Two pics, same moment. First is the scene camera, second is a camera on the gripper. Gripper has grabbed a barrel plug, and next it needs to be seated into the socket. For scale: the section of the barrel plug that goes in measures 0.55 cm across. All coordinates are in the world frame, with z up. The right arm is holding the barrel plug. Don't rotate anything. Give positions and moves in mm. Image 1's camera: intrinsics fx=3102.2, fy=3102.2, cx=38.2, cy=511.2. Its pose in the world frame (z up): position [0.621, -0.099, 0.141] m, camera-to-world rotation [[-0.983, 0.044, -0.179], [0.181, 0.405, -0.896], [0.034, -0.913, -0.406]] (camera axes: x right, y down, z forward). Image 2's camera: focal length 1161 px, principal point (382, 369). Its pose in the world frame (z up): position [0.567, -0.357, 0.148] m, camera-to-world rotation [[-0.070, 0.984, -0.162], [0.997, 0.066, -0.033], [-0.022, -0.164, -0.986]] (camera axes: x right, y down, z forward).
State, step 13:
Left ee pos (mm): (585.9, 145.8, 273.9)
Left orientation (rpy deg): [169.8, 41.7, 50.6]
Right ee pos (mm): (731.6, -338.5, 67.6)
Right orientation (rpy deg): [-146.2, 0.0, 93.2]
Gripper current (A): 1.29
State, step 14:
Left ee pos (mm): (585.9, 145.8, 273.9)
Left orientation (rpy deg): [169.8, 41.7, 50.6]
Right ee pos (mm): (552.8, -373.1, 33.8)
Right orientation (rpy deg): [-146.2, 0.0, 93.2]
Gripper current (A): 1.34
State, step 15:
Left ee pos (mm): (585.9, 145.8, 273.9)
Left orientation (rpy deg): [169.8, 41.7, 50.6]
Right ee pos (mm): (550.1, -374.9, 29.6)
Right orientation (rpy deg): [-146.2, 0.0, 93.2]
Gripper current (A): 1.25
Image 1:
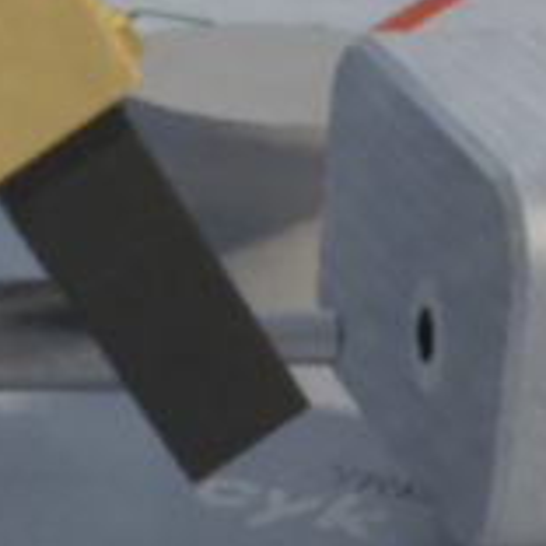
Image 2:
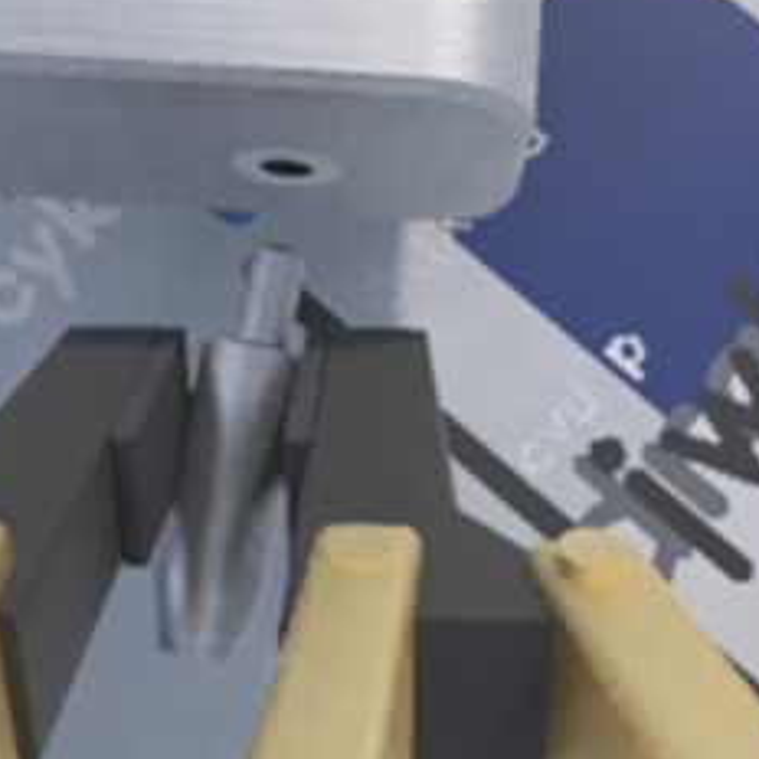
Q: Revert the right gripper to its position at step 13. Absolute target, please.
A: (731.6, -338.5, 67.6)
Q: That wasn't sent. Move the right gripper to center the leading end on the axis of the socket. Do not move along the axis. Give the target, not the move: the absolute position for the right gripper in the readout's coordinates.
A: (550.1, -374.9, 29.6)
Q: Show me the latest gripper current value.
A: 1.25 A
